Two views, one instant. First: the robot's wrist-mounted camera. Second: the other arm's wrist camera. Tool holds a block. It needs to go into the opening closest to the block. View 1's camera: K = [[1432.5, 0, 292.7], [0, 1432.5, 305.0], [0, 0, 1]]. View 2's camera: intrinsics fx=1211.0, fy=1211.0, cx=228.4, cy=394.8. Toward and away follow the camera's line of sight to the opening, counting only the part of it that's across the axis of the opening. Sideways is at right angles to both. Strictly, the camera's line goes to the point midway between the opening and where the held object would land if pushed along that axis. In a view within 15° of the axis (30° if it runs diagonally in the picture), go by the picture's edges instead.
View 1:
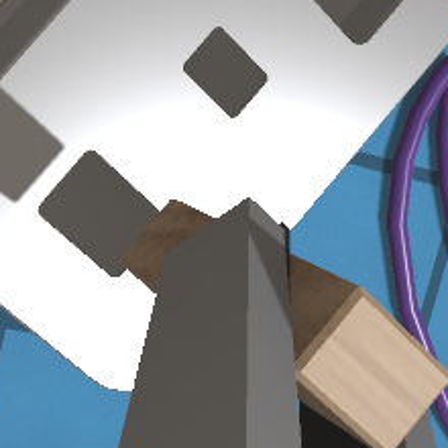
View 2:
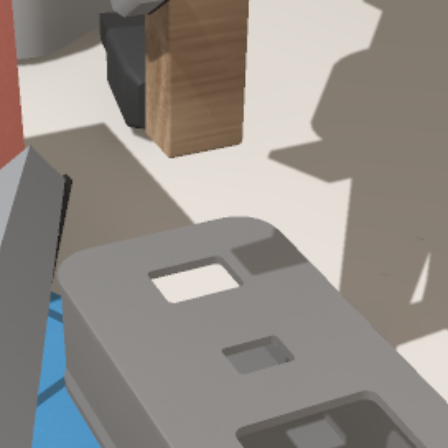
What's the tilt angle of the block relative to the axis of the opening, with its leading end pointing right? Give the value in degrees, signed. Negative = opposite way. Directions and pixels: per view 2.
0

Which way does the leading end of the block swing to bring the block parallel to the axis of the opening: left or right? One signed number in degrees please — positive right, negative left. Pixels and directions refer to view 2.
0

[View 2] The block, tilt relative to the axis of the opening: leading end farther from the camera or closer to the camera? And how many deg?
0 degrees

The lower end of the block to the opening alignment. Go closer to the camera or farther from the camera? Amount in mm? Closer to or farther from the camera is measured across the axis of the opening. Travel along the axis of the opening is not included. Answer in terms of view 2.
Farther, 0.4 mm

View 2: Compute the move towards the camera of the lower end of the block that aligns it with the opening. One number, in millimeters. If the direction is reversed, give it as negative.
-0.4

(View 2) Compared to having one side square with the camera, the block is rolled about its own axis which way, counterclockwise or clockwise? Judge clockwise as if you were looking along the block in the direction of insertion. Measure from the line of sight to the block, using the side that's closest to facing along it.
Counterclockwise
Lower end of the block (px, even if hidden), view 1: (184, 264)
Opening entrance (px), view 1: (103, 215)
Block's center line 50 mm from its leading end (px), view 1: (374, 374)
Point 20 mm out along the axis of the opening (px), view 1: (150, 243)
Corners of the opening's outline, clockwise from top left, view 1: (90, 145), (169, 219), (116, 282), (33, 210)
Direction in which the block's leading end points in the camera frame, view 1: [-0.43, -0.24, 0.87]
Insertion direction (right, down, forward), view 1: [-0.43, -0.25, 0.87]
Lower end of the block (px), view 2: (194, 140)
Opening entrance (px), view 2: (195, 278)
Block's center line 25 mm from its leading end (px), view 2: (196, 9)
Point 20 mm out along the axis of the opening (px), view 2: (196, 191)
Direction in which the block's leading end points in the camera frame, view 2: [-0.04, 0.77, 0.64]
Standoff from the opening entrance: 30.9 mm
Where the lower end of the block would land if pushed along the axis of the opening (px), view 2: (192, 279)
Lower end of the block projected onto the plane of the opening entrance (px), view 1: (107, 217)

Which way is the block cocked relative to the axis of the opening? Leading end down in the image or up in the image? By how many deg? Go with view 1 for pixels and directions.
Down, 1 degree
